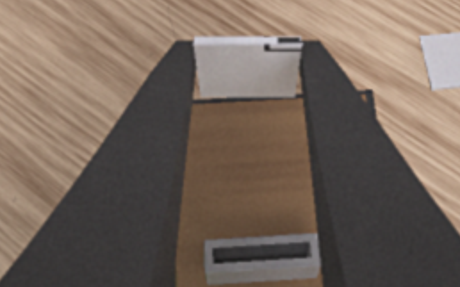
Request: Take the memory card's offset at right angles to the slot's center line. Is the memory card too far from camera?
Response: Yes
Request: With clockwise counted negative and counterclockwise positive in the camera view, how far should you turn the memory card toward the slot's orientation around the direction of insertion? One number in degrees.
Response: +3.6°
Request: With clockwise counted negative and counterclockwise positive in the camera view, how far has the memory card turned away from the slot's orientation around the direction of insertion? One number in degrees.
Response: -3.6°
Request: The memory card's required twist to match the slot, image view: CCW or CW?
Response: CCW
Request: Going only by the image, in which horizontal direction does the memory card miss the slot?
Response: Leftward
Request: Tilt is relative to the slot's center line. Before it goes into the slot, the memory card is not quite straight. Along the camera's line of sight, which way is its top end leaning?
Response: Toward the camera
